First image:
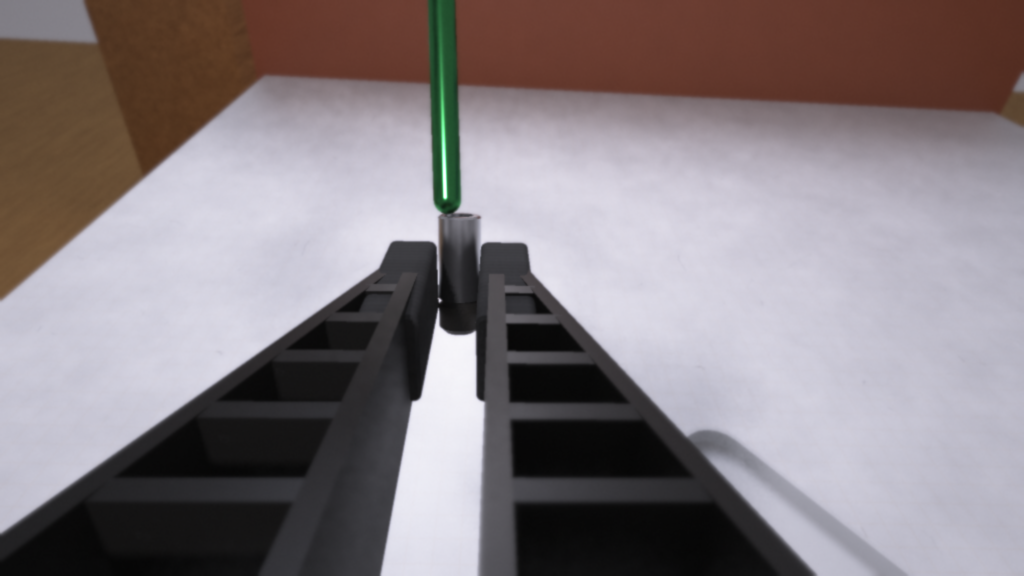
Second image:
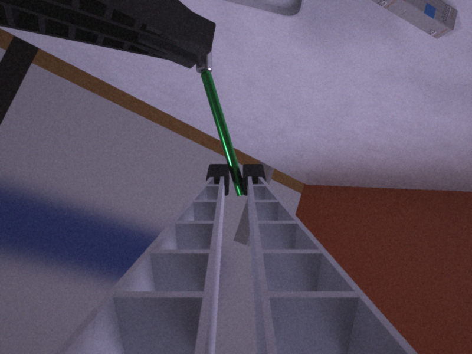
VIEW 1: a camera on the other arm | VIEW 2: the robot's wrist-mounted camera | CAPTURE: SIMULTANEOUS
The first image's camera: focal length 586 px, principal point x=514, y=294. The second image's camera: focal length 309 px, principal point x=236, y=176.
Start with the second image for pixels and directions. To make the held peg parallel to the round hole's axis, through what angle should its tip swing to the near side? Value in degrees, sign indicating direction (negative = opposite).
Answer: -5.3

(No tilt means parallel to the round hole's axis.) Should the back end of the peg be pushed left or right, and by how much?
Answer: Left, 17.3°

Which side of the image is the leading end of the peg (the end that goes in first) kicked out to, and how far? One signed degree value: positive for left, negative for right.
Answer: 17.3°

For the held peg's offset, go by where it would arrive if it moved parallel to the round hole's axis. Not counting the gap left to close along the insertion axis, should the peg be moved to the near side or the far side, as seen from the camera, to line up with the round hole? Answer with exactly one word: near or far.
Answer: far
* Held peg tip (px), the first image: x=447, y=213
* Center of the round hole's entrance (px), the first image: x=459, y=215
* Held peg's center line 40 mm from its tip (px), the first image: x=442, y=14
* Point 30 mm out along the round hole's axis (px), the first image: x=459, y=51
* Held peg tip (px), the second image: x=204, y=70
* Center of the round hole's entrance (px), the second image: x=204, y=71
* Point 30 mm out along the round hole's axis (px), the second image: x=204, y=127
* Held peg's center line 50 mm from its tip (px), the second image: x=232, y=162
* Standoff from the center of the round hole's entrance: 0.3 mm
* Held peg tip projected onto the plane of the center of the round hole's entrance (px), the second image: x=204, y=69
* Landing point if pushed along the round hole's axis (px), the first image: x=447, y=215
